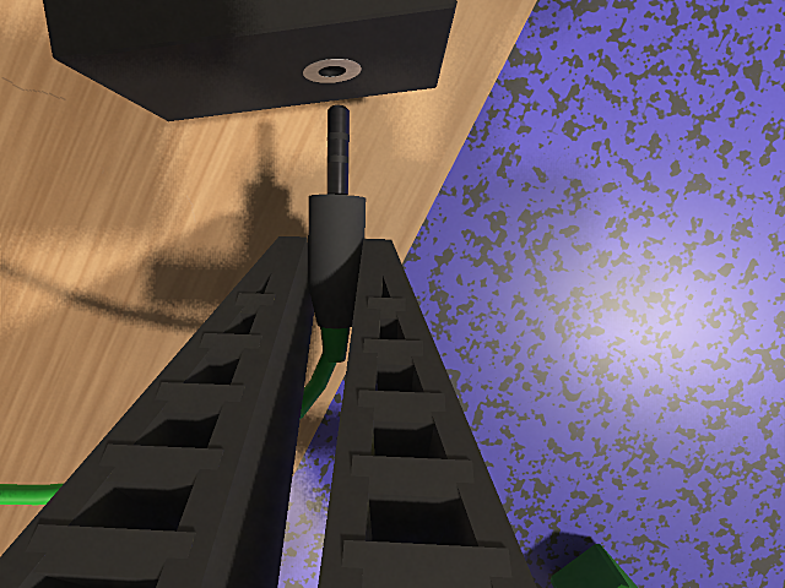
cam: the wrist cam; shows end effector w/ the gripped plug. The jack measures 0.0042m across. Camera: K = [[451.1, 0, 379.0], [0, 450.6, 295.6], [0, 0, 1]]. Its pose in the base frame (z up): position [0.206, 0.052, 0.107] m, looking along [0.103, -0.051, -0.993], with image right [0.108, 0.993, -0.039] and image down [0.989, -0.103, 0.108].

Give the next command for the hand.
Swing the gripped plug's rear end 8° to the right, pivoting on its tip. Move the gripped plug 3.6 mm nearer to the camera. Then push it straight in.
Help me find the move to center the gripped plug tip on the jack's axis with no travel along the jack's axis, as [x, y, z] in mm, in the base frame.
[0.0, 0.0, 3.7]
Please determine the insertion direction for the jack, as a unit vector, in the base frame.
[-1.00, 0.00, 0.00]
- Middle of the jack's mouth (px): [332, 71]
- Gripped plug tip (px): [338, 107]
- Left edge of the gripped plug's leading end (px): [331, 106]
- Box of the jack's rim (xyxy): [318, 65, 346, 76]
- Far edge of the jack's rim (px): [332, 76]
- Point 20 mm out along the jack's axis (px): [347, 206]
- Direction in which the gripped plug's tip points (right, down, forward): [0.03, -0.99, -0.12]
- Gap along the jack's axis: 4.1 mm
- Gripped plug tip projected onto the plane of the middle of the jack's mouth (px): [335, 80]
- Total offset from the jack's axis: 3.7 mm
